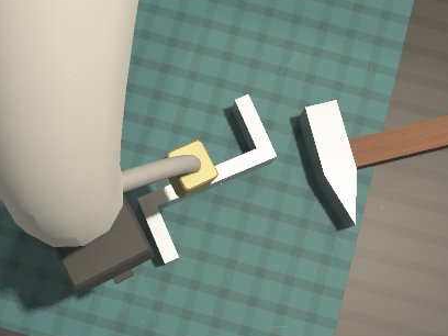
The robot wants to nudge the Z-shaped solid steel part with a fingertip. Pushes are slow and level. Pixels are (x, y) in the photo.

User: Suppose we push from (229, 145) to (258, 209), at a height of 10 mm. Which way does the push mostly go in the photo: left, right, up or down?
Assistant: down

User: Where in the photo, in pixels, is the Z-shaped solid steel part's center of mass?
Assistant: (206, 180)

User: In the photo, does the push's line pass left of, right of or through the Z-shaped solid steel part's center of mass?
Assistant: Right of it

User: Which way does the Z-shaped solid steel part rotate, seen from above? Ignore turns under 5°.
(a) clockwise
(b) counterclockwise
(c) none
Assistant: a
